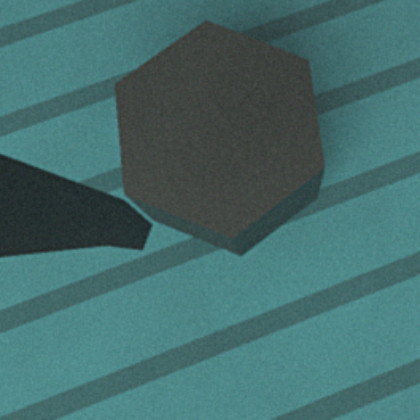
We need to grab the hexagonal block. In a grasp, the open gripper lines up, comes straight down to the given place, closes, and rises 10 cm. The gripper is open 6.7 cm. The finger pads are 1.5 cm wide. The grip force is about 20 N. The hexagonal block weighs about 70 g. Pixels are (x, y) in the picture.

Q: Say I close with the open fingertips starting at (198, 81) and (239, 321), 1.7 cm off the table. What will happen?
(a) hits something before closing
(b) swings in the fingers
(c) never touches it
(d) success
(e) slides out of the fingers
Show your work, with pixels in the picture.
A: Way in: a finger hits the hexagonal block at (216, 32).
Answer: a
